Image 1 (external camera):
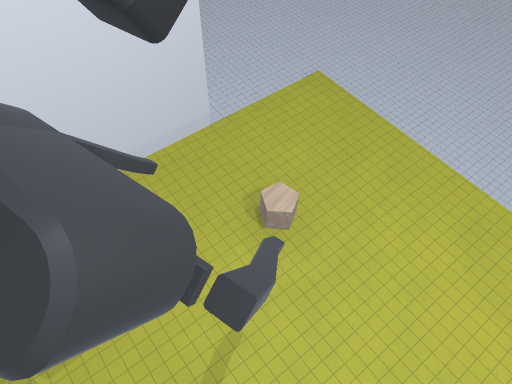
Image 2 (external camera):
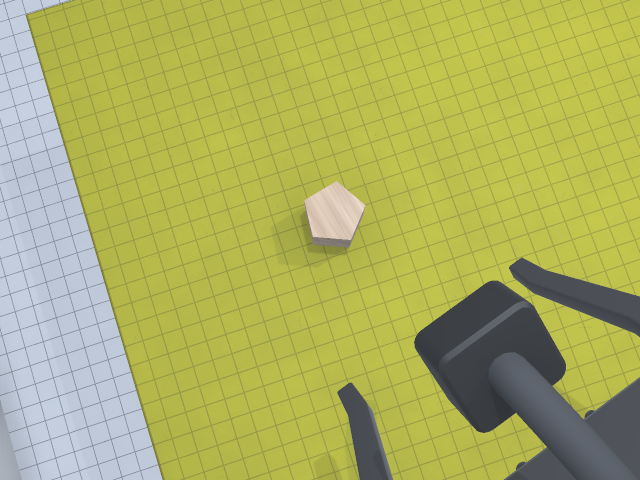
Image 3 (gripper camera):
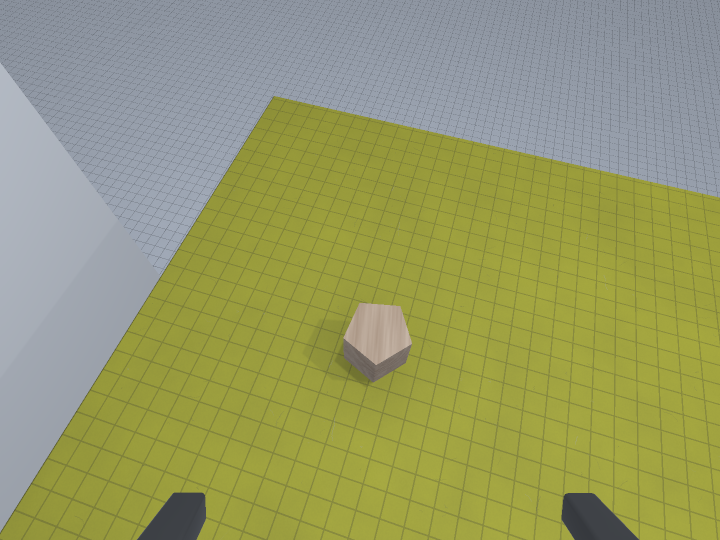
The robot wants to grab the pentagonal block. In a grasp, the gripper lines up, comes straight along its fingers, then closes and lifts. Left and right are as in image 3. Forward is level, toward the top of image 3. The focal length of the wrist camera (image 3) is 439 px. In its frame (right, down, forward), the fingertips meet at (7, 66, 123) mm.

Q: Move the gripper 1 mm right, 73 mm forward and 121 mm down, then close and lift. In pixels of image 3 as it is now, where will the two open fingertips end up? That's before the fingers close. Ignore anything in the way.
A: (286, 376) and (452, 377)

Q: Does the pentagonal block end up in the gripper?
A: No

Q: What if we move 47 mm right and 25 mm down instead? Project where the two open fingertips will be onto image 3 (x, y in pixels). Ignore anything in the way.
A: (371, 510) and (670, 510)

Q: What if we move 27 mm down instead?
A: (228, 510) and (528, 511)

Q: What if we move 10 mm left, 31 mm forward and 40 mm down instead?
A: (224, 421) and (477, 422)

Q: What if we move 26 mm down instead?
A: (227, 509) and (530, 510)
